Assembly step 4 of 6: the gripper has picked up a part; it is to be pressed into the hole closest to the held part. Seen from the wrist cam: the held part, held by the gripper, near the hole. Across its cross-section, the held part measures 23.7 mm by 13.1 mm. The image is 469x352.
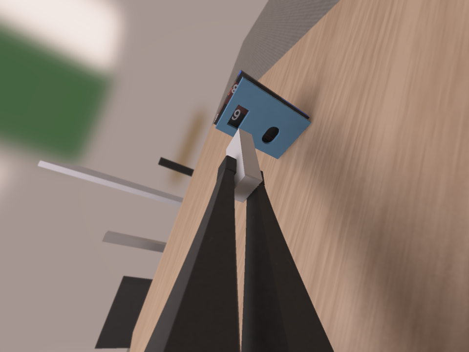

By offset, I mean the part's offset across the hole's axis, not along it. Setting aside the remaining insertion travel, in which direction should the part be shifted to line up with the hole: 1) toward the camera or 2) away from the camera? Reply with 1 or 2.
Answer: 1
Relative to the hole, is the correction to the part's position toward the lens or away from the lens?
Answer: Toward the lens
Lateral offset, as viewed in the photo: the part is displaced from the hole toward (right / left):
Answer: Left
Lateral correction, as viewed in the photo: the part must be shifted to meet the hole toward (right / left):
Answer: Right
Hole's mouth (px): (238, 117)
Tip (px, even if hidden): (238, 141)
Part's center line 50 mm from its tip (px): (242, 179)
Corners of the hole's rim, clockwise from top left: (238, 104), (249, 111), (237, 129), (227, 124)
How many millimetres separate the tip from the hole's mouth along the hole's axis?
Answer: Hard to tell at this size: probably 37 to 57 mm. A closer look would help.
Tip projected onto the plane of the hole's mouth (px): (236, 120)
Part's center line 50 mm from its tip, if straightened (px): (243, 179)
